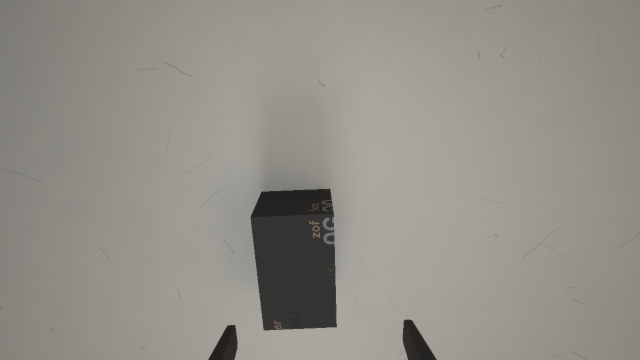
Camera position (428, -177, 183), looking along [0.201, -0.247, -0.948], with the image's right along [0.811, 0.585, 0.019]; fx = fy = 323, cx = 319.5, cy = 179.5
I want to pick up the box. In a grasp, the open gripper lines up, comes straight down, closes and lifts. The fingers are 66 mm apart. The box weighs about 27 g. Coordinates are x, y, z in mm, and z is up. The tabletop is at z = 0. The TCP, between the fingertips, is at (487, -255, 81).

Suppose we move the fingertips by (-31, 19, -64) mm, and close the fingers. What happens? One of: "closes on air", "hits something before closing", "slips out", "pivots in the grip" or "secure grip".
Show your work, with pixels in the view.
Open fingertips: (233, 195) and (353, 192)
Their height above the table: 17 mm
Way in: clear.
The fingers overlap it by 19 mm from their tips.
Width at the pads: 41 mm
Once gripped, the pads press on it head-on.
Weight: about 27 g
Center of mass: (298, 257), 35 mm horizontally from the middle of where it's gripped
The pads can hold that.
Answer: secure grip
